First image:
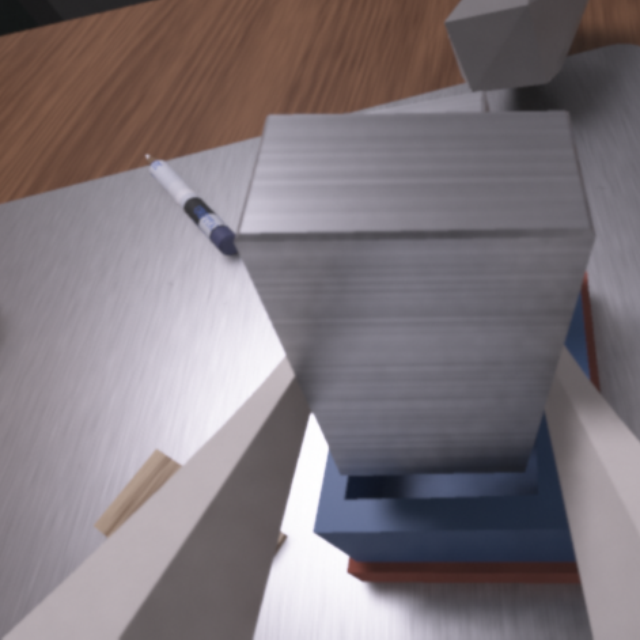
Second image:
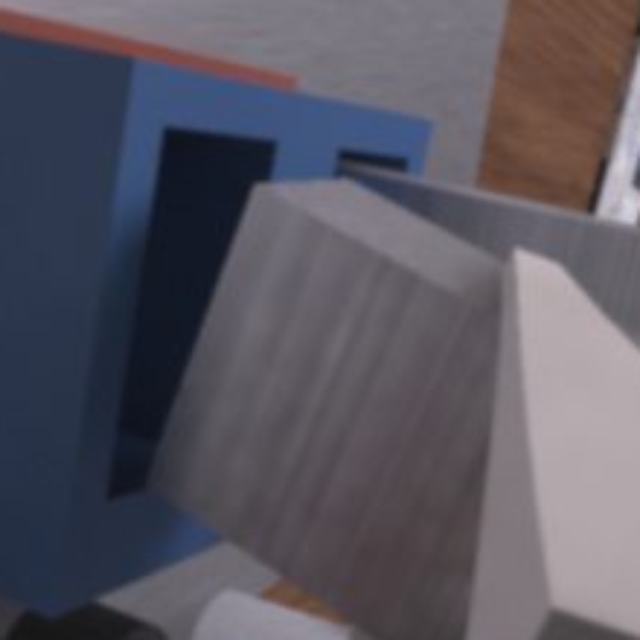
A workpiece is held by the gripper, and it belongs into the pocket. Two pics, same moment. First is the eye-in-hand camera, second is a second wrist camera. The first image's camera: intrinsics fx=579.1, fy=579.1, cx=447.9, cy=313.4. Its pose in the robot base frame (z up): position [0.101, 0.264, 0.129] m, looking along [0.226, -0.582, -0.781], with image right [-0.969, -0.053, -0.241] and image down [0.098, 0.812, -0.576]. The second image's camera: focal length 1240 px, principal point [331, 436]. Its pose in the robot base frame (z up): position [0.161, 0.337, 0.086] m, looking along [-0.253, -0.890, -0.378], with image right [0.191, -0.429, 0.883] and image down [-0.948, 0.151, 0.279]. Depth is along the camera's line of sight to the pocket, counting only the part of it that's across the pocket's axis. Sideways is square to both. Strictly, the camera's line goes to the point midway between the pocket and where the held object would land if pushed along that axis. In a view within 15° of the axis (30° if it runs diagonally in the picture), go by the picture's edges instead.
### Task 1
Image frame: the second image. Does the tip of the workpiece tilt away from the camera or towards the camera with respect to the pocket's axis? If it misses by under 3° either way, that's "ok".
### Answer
ok
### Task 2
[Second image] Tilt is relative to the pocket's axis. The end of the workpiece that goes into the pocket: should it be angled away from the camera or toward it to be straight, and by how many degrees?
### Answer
Away from the camera, 2.1°
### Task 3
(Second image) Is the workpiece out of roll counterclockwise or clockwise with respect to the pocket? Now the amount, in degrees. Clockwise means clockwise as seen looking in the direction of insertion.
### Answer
Counterclockwise, 3.9°
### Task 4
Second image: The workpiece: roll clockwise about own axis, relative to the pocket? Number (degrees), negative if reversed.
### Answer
-3.9
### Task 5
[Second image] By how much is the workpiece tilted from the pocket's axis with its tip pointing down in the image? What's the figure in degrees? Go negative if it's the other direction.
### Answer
-13.6
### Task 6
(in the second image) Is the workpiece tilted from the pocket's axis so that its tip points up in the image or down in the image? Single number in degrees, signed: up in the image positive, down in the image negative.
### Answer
13.6
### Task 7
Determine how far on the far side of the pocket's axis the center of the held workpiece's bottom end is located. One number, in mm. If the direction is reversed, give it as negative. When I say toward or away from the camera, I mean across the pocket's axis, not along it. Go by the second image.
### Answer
0
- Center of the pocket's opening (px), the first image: [440, 440]
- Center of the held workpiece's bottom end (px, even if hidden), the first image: [433, 427]
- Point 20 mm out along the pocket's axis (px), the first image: [415, 398]
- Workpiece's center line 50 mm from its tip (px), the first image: [423, 283]
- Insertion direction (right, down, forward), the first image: [0.24, 0.58, 0.78]
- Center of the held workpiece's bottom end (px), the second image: [243, 327]
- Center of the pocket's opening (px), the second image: [195, 314]
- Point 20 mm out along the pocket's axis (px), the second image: [345, 357]
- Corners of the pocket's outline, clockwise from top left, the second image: [163, 125], [278, 140], [220, 464], [105, 502]
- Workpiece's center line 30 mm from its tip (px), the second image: [460, 458]
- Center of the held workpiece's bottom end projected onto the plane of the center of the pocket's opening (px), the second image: [195, 314]
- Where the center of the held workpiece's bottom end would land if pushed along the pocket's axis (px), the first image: [440, 440]
